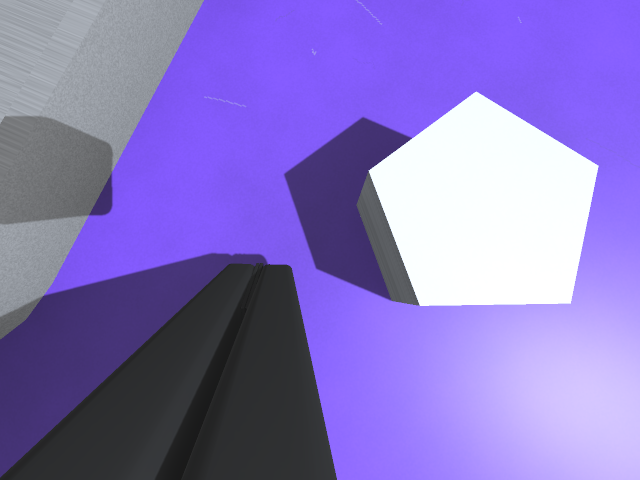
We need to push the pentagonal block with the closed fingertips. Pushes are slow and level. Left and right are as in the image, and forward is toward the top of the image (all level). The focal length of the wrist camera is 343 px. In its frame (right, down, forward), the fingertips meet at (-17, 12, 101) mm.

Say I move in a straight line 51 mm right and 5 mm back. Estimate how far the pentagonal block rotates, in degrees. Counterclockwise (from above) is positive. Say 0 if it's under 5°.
34

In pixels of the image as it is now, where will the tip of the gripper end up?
(436, 296)

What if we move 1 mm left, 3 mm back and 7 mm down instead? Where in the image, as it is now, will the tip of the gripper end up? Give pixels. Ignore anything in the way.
(261, 291)

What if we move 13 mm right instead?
(304, 279)
